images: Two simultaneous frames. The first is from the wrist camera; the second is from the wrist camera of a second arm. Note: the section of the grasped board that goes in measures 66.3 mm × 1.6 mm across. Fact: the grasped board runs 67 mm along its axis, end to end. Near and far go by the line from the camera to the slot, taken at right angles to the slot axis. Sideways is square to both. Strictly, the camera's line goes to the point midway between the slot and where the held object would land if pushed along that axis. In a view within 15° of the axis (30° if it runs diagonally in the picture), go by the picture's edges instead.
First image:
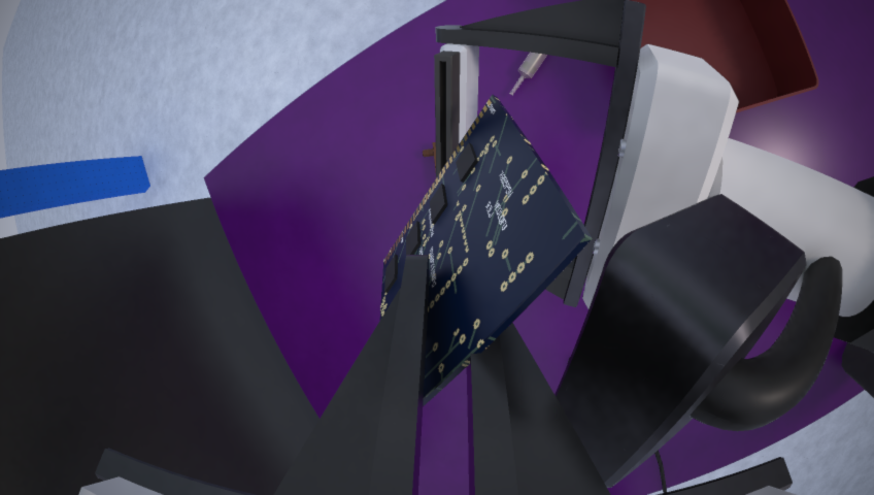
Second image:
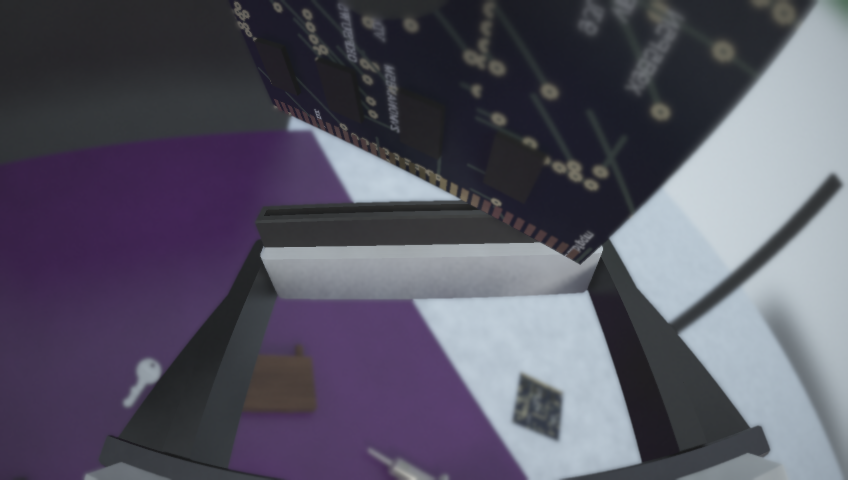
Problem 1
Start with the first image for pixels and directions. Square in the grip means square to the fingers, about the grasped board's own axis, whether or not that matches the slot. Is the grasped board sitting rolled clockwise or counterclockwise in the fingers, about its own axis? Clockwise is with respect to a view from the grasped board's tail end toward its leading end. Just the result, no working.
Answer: Clockwise
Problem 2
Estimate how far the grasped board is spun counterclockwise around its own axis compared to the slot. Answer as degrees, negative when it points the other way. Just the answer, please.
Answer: -31
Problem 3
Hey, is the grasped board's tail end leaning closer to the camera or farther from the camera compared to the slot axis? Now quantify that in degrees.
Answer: 16° closer
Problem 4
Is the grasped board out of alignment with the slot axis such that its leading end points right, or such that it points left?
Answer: Left
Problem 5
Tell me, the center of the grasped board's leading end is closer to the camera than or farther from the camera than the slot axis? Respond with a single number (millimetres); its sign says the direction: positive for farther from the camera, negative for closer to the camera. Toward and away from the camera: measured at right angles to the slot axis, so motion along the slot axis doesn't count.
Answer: 2.7
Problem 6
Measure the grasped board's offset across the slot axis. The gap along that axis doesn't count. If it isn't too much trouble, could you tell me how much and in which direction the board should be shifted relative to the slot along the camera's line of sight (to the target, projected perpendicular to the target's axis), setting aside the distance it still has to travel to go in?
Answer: 2.7 mm toward the camera
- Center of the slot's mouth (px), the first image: (443, 164)
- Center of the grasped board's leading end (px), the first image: (433, 186)
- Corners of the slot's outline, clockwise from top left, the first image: (439, 63), (446, 64), (446, 245), (441, 243)
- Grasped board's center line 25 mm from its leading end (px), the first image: (439, 233)
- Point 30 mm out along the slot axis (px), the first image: (402, 214)
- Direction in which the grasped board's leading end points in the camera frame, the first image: [-0.06, -0.61, 0.79]
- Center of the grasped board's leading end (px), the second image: (410, 170)
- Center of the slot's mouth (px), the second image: (430, 207)
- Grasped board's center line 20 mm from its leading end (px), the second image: (406, 88)
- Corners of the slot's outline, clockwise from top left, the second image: (270, 209), (591, 203), (594, 209), (267, 215)
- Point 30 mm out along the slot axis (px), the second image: (427, 48)
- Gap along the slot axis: 8.4 mm
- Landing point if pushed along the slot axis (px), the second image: (412, 208)
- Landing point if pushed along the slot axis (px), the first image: (443, 173)
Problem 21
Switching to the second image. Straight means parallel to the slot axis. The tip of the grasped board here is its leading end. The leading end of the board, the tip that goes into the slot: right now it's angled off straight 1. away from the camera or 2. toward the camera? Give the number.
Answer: 1
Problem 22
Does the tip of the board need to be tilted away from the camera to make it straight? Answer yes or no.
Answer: no
